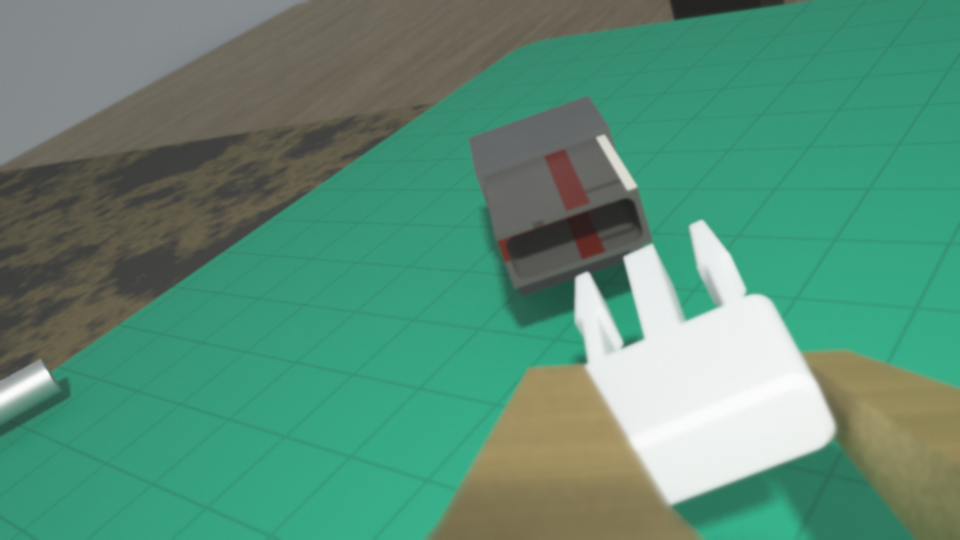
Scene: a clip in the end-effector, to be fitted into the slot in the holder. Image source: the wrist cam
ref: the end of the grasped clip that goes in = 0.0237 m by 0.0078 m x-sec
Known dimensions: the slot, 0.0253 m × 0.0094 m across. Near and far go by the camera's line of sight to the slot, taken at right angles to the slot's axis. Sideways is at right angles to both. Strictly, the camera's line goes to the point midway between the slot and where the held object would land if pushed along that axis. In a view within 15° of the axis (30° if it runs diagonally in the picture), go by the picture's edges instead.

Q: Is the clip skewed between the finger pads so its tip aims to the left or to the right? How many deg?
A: 5 degrees right
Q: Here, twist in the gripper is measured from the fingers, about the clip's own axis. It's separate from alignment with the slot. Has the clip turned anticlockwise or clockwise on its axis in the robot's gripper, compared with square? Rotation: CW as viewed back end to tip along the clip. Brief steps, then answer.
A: Across its tip, its midline runs from (585, 297) to (712, 240)
Square in the fingers, that would run from (578, 269) to (717, 268)
So it's rolled about 27° anticlockwise
So: Anticlockwise
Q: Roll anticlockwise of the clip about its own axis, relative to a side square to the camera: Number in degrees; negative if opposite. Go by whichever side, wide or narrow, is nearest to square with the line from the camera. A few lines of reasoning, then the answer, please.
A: Across its tip, its midline runs from (585, 297) to (712, 240)
Square to the camera, that would run from (581, 289) to (715, 248)
So it's rolled about 9° anticlockwise
So: 9
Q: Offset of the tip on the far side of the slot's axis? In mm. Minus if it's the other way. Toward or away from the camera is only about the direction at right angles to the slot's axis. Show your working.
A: Tip at (647, 269), slot at (574, 239)
Gap along the axis ≈ 29.9 mm
Pushed straight in, it lands at (609, 198)
Its miss has a component of 22.0 px nearer to the camera
Scale that way ≈ 4.85 px/mm
Offset = 22.0 / 4.85 = 4.5 mm
So: -4.5
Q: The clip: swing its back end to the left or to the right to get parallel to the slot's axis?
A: Right
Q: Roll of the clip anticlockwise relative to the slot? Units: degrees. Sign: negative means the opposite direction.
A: 9
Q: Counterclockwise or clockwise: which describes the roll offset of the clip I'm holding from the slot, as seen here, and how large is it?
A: Counterclockwise, 9°.
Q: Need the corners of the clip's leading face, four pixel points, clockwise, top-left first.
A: (574, 277), (703, 219), (722, 260), (595, 316)
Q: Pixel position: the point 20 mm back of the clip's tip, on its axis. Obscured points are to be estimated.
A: (668, 337)
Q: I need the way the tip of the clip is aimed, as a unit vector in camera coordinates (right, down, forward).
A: [0.02, -0.46, 0.89]
